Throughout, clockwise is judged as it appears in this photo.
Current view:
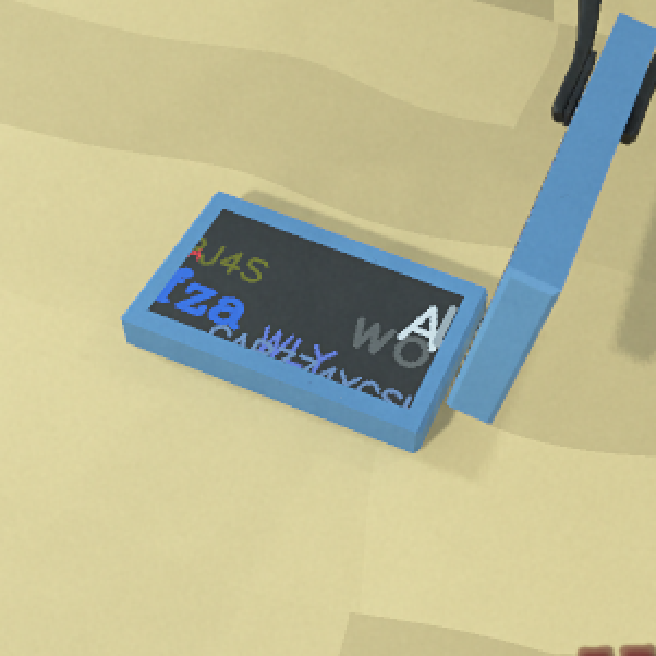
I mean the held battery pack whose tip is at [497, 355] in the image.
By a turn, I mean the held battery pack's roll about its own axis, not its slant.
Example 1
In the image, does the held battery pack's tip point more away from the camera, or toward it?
Toward

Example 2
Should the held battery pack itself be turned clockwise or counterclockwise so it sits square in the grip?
Counterclockwise
